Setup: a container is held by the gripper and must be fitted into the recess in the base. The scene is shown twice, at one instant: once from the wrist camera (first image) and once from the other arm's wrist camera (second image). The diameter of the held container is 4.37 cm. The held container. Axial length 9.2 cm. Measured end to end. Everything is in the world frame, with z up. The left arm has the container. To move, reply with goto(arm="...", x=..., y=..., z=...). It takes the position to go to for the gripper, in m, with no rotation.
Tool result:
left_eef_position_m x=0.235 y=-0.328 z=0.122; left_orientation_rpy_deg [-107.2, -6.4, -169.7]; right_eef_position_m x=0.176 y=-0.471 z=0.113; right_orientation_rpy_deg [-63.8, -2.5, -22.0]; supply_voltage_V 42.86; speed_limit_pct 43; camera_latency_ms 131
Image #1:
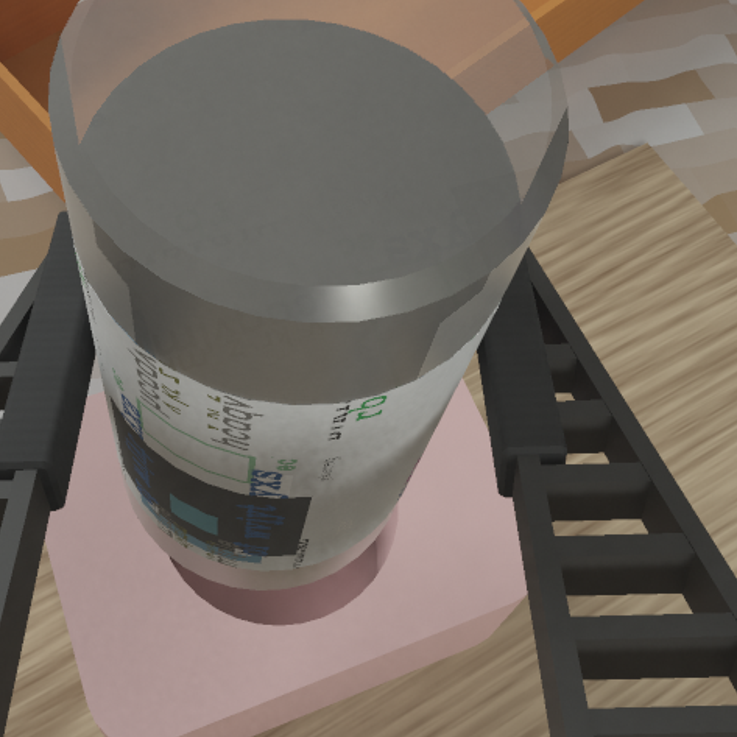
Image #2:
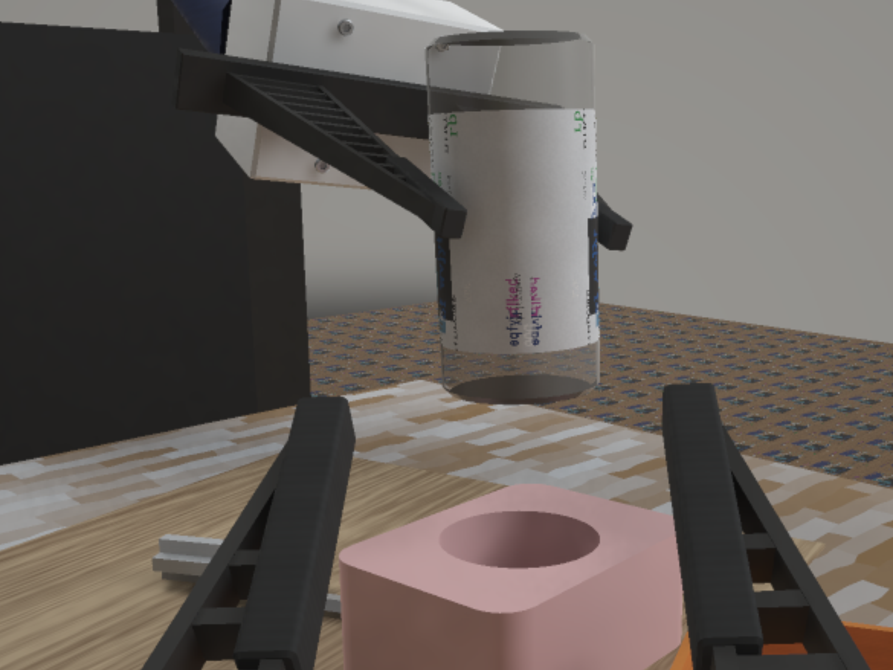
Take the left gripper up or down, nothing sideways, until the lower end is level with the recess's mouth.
goto(arm="left", x=0.235, y=-0.328, z=0.081)

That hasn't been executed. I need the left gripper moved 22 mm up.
goto(arm="left", x=0.235, y=-0.328, z=0.144)

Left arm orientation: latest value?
[-107.2, -6.4, -169.7]
